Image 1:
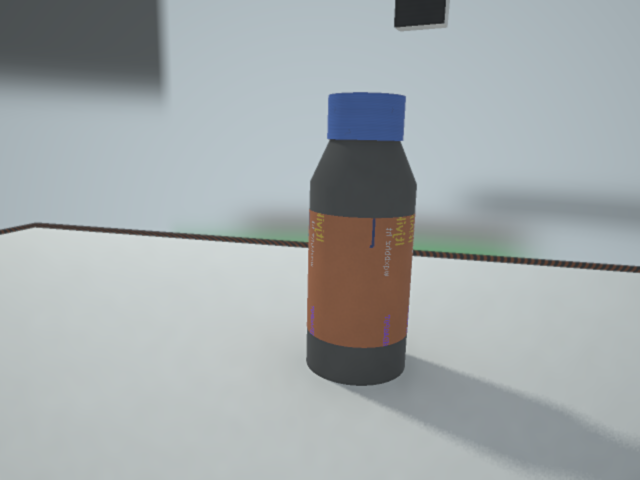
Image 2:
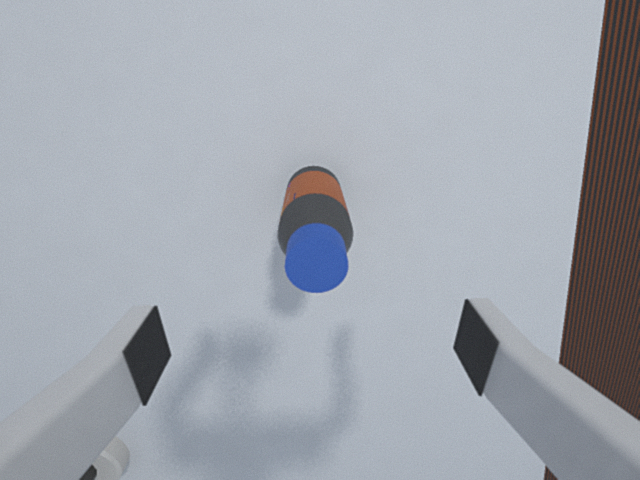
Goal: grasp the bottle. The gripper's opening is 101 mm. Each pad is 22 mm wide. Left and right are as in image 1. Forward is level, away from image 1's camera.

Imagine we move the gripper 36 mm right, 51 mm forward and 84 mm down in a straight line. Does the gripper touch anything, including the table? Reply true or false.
true
